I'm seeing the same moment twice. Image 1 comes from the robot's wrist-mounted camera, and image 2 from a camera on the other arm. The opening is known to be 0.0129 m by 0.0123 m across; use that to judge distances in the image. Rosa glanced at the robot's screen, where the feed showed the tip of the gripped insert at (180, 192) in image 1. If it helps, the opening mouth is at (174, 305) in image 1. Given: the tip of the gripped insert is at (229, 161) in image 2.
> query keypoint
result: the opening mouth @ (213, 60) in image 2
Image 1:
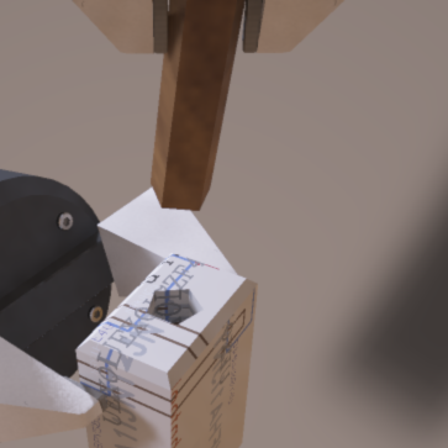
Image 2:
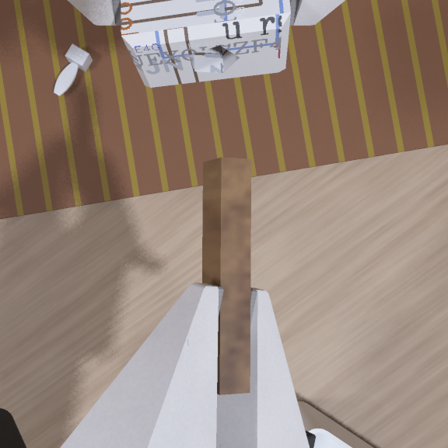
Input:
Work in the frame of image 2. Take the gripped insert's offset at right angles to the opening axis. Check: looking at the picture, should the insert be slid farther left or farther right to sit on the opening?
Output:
Farther left
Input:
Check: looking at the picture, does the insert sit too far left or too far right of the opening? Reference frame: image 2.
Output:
Too far right
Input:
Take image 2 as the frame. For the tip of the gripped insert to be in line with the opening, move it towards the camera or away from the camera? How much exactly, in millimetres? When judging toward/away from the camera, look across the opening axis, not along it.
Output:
0.0 mm
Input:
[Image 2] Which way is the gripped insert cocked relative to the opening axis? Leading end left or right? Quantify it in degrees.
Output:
right, 4 deg
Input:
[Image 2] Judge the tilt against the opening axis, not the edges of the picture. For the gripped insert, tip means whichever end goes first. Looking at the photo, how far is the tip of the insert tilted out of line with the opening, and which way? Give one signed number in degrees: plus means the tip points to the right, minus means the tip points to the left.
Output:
4°
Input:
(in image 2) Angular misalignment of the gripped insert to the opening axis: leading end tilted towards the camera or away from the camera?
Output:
towards
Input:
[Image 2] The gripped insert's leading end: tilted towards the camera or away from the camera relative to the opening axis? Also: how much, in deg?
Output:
towards, 10 deg
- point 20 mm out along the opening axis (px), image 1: (174, 231)
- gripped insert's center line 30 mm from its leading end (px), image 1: (200, 54)
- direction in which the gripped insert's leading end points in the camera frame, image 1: [-0.09, 0.58, 0.81]
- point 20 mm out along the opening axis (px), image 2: (217, 132)
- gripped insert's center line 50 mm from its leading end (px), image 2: (227, 365)
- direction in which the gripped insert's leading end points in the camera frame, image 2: [0.01, -1.00, 0.03]
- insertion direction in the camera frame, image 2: [-0.04, -0.98, 0.21]
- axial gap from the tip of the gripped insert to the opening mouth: 28.1 mm
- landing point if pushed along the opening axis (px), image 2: (222, 59)
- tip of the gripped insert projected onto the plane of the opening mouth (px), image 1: (179, 299)
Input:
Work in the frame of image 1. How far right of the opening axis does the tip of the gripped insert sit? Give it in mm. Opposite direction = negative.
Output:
+1.3
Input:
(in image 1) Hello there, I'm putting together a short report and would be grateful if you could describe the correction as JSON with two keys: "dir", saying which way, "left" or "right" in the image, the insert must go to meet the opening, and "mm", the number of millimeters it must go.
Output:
{"dir": "left", "mm": 1.3}
